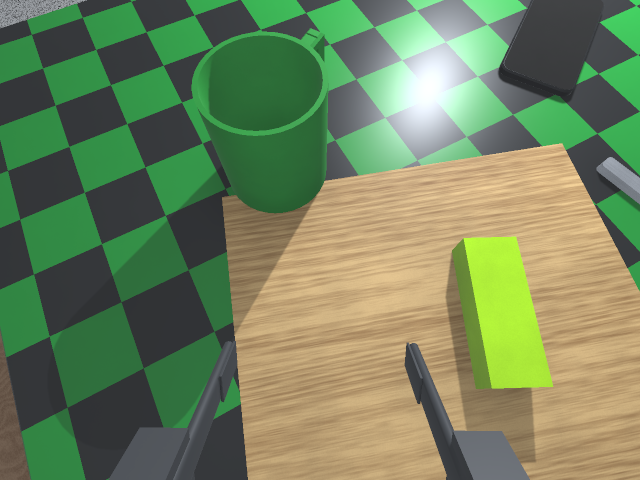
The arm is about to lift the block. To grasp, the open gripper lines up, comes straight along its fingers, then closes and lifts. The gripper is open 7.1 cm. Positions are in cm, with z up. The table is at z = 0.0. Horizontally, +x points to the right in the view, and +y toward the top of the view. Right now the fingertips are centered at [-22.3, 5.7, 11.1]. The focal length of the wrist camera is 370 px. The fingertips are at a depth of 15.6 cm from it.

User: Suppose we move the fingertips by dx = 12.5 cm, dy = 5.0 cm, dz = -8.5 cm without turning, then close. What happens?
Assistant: It's held firmly, and lifts cleanly.

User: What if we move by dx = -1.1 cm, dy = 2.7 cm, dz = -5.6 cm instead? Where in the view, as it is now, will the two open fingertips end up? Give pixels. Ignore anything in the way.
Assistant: [241, 313] and [362, 315]
